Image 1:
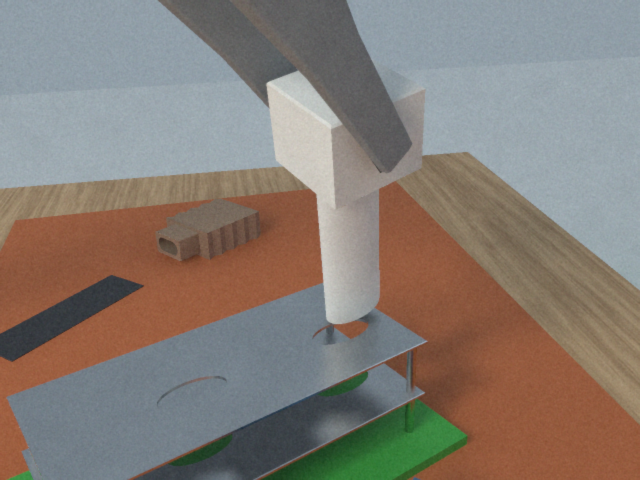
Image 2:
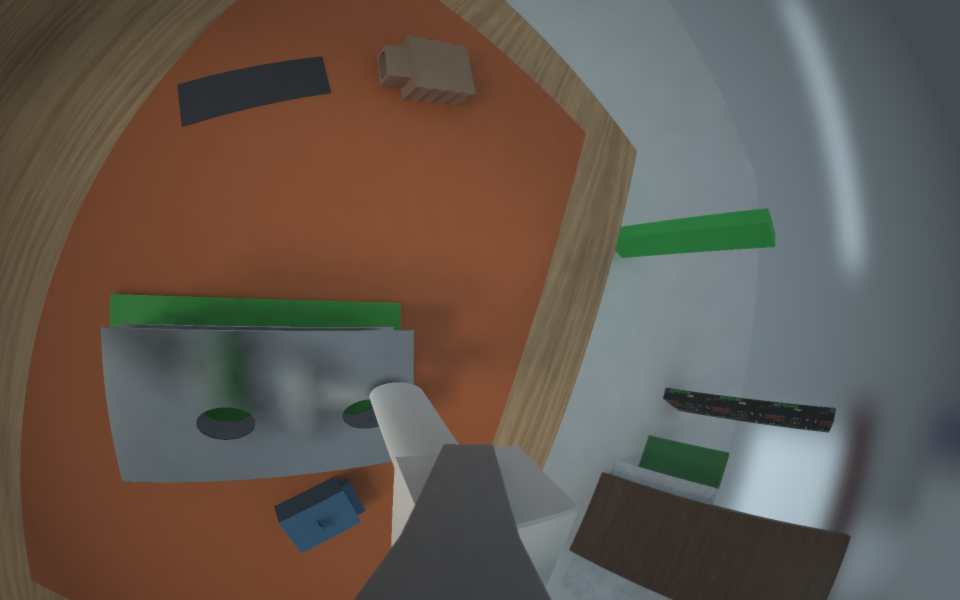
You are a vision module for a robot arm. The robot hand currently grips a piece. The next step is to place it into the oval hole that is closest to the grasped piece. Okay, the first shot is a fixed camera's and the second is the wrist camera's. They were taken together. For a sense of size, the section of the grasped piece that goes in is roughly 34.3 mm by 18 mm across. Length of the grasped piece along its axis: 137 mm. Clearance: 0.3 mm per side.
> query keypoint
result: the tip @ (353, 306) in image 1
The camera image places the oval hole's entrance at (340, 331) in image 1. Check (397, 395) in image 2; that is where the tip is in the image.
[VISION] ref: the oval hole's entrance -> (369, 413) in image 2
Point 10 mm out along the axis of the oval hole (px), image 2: (375, 418)

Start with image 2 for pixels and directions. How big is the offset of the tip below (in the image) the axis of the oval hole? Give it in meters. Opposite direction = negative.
-0.0104

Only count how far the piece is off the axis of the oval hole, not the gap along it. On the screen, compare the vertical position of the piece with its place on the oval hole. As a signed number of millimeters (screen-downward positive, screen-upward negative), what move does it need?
+10.4 mm

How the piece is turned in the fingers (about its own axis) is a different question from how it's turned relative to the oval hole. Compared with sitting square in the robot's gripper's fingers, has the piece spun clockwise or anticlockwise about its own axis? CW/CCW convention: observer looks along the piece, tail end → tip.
Clockwise
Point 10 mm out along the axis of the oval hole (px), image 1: (340, 315)
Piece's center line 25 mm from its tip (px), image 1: (351, 274)

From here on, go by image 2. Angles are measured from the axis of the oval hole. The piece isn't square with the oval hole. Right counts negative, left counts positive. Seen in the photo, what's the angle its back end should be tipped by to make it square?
-11°

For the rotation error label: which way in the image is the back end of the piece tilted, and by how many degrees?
Left, 11°
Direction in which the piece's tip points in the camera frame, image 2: [-0.41, -0.21, 0.89]
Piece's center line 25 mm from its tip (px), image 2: (407, 415)
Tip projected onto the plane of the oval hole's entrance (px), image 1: (353, 312)
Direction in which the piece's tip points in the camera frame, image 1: [0.06, 0.75, 0.66]
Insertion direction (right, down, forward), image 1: [0.03, 0.91, 0.42]
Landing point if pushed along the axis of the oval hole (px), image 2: (394, 394)

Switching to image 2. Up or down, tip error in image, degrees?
Up 12°

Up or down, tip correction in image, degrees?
Down 12°

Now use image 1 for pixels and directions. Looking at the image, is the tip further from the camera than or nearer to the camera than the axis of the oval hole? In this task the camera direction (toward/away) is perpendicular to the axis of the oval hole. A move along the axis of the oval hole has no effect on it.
Further
